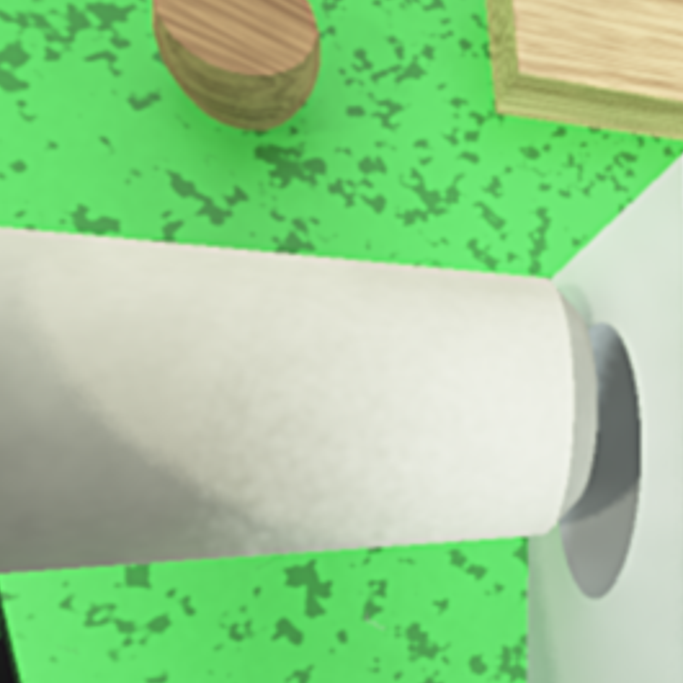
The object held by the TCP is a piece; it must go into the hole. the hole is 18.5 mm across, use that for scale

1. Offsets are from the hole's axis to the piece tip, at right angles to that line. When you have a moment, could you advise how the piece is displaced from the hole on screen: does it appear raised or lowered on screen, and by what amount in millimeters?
Raised, 3.6 mm
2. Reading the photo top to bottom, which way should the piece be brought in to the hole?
Toward the bottom
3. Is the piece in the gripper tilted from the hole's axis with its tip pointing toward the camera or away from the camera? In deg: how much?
Toward, 1 deg
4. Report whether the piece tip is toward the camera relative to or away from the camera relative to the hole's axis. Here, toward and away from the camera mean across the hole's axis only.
Away
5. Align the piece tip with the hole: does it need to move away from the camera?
No
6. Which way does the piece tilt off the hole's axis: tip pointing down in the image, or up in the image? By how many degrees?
Up, 2 deg
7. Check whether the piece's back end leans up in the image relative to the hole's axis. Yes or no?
No
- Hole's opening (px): (593, 459)
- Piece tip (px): (569, 406)
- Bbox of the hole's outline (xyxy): [556, 322, 641, 598]
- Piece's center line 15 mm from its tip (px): (313, 404)
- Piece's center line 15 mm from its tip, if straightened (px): (313, 395)
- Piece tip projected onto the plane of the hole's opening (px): (575, 406)
